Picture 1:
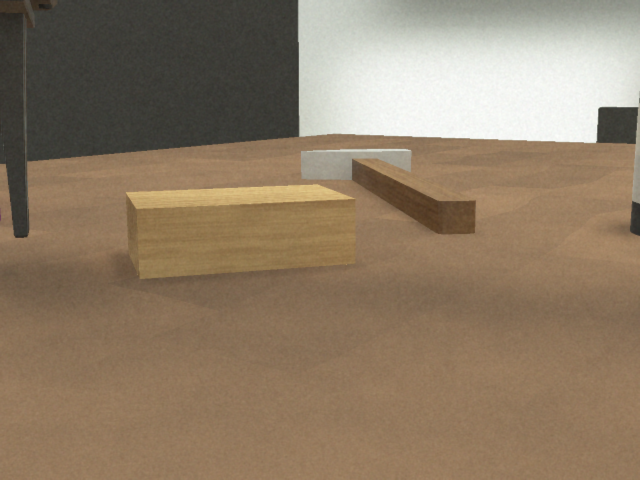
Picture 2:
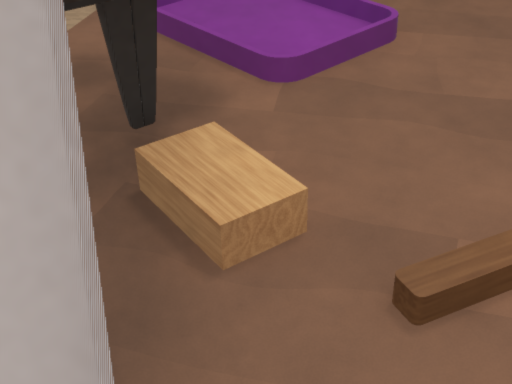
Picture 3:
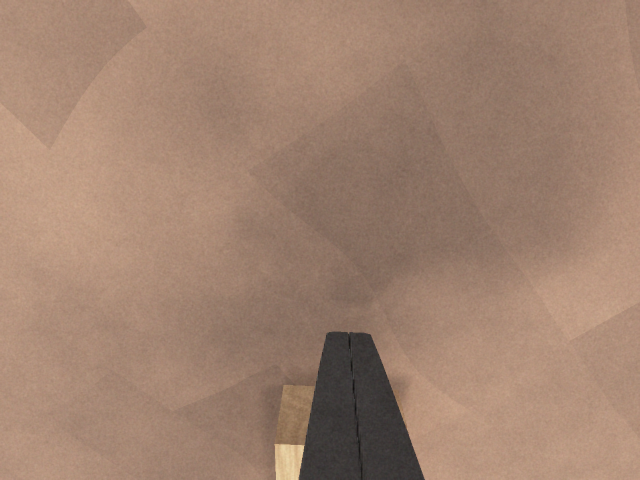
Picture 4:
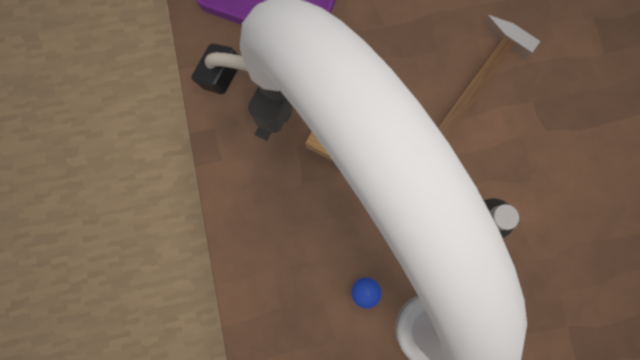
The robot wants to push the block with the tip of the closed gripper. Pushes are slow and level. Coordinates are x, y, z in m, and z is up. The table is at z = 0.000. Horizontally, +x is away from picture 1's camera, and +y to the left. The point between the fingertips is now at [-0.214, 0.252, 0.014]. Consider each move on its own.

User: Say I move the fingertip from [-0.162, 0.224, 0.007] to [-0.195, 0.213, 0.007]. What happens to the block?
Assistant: It slides, and turns counterclockwise by about 25° (seen from above).

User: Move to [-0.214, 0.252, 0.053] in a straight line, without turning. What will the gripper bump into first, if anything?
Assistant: Nothing

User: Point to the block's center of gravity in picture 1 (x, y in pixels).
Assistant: [237, 227]

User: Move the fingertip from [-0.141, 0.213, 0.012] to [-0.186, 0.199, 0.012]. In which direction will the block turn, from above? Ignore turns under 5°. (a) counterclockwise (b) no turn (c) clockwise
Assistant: a

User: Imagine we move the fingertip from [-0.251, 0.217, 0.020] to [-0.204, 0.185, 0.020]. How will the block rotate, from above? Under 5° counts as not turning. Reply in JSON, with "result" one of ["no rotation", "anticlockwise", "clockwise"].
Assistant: {"result": "clockwise"}

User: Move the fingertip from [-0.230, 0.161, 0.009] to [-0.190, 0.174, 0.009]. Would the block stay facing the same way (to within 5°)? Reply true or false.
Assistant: true

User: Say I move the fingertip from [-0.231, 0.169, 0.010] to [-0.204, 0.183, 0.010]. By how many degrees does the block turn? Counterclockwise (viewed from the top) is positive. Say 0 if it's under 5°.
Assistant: -19

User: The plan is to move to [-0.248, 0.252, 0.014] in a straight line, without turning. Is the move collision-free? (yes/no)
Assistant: yes

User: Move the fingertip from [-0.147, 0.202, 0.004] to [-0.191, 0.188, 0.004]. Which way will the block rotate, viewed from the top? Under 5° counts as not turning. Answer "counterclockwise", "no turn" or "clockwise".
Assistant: counterclockwise

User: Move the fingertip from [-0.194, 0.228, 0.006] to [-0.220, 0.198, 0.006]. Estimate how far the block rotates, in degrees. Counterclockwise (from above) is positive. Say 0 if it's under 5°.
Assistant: 18

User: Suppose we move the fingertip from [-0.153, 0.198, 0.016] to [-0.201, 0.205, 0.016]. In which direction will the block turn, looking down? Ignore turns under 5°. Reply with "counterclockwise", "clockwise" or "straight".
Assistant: counterclockwise

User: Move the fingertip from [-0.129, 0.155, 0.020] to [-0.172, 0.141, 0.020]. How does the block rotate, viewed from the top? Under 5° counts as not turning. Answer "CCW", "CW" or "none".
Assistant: CW

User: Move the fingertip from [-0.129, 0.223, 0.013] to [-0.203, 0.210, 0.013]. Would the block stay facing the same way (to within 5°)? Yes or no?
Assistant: No
